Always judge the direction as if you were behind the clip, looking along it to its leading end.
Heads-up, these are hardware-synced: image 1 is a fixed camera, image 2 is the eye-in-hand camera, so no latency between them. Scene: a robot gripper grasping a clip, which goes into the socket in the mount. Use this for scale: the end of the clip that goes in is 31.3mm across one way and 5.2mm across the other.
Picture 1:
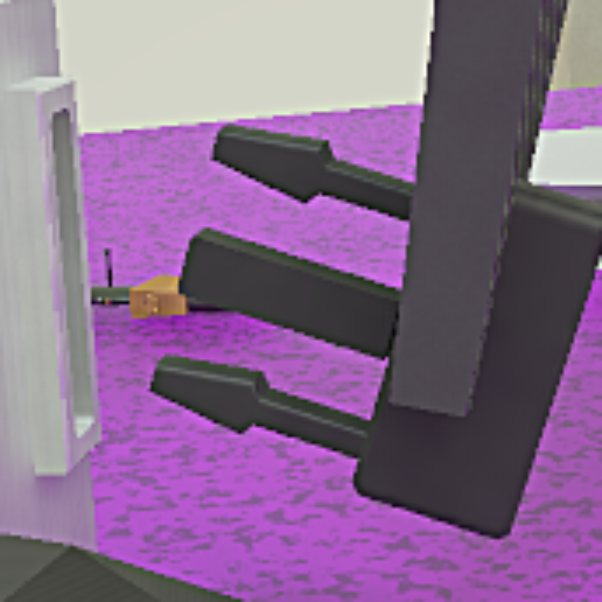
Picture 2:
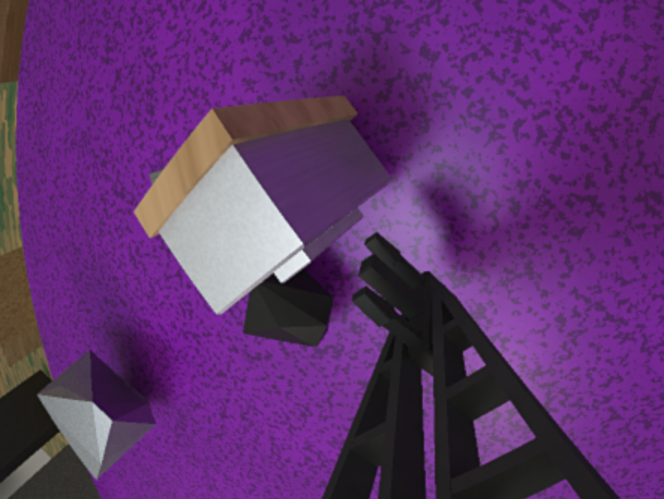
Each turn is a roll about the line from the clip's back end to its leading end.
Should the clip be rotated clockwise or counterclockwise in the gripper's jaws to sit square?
Clockwise
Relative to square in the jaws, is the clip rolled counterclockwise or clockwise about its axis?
Counterclockwise
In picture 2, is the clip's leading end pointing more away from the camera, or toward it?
Toward
